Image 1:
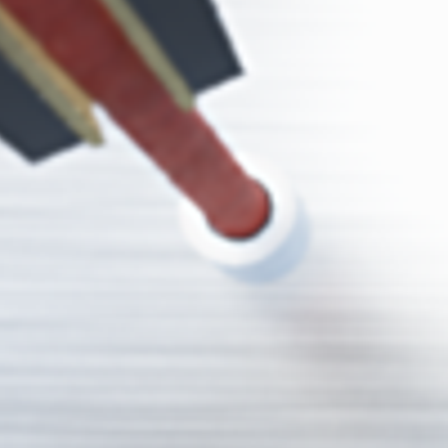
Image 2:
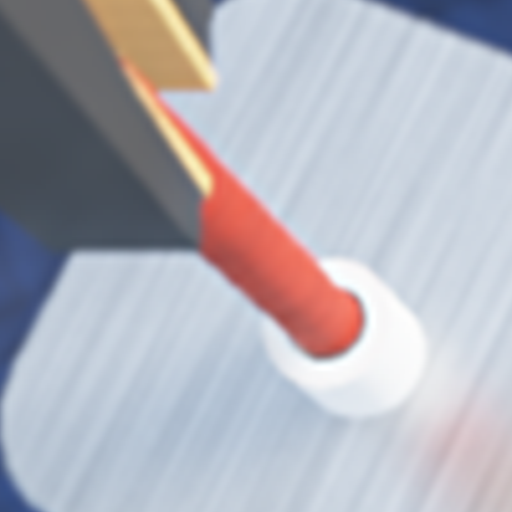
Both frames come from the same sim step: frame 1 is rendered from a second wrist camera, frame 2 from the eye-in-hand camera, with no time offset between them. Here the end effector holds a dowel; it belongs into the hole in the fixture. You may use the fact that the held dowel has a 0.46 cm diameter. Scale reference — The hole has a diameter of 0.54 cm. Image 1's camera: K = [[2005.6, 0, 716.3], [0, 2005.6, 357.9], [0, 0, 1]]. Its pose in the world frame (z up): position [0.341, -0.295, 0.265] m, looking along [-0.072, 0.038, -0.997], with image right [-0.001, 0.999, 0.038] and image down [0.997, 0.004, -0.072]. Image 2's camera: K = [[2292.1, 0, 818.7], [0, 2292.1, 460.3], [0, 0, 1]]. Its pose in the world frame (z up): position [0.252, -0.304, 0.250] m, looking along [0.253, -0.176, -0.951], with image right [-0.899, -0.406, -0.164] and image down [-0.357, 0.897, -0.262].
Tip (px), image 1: [237, 207]
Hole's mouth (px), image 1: [237, 207]
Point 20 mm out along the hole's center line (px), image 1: [174, 135]
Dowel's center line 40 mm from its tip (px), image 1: [87, 35]
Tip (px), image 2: [326, 321]
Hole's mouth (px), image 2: [327, 322]
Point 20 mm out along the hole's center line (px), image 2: [218, 217]
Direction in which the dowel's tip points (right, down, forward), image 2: [0.09, 0.23, 0.97]
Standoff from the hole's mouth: 0 mm
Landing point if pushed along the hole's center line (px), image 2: [326, 322]
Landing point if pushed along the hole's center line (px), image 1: [237, 207]
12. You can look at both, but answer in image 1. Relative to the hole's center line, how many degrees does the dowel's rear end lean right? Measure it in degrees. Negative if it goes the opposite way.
0.0
